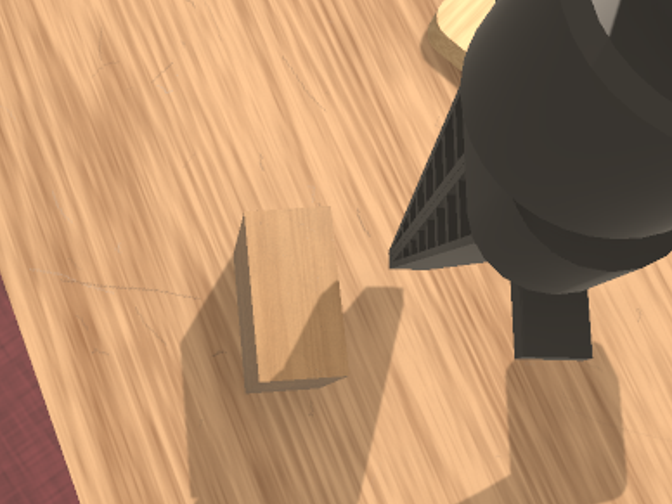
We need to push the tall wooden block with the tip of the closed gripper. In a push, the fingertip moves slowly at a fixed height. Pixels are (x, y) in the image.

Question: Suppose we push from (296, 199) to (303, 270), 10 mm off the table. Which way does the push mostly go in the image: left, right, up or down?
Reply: down

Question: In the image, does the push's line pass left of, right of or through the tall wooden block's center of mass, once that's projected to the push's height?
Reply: Right of it

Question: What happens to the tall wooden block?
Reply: It slides, and turns clockwise by about 10° (seen from above).
